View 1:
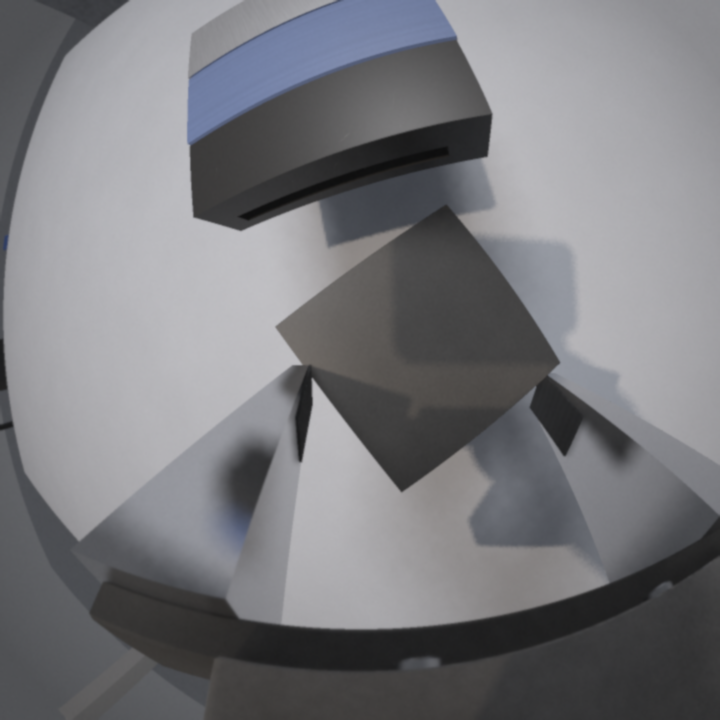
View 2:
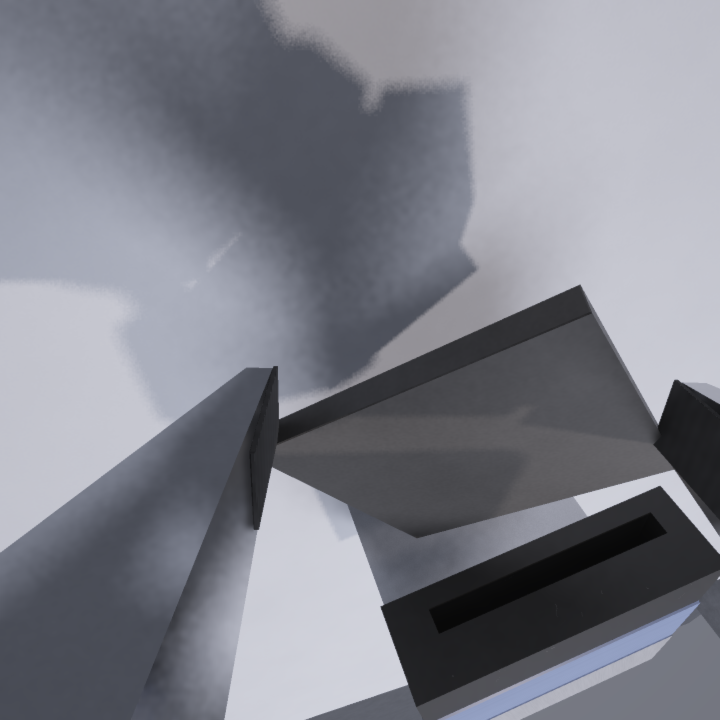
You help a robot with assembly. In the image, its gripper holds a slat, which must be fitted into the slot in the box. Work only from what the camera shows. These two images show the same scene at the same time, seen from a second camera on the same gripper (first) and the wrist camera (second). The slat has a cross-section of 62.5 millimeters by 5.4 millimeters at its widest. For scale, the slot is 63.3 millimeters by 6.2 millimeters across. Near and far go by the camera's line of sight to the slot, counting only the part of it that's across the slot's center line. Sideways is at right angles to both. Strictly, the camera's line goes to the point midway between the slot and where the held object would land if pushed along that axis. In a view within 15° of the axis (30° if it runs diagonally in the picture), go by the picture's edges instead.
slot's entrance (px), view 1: (335, 182)
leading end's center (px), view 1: (363, 262)
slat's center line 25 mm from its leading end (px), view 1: (416, 331)
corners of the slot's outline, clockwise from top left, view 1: (236, 216), (448, 146), (449, 156), (248, 220)
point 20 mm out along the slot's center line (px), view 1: (349, 248)
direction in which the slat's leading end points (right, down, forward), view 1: [-0.60, -0.80, 0.01]
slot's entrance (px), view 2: (548, 570)
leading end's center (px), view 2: (530, 496)
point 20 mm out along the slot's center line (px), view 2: (555, 538)
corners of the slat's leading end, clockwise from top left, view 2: (415, 518), (669, 445), (680, 468), (417, 538)
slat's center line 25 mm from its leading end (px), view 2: (484, 459)
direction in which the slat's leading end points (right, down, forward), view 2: [0.59, 0.47, 0.65]
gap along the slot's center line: 22.5 mm
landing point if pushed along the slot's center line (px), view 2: (526, 536)
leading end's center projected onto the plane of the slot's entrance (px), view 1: (348, 193)
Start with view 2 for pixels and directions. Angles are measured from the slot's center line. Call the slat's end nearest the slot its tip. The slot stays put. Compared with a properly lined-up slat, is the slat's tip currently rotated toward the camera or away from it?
The tip is rotated 15° away from the camera.
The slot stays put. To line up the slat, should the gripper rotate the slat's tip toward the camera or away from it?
Rotate the tip 15° toward the camera.
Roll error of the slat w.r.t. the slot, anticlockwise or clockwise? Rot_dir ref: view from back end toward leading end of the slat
clockwise
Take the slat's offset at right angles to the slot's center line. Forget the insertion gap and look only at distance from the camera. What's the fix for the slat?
Move it toward the camera.
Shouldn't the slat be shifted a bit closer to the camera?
Yes
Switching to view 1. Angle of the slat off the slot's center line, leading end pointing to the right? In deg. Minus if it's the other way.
-26
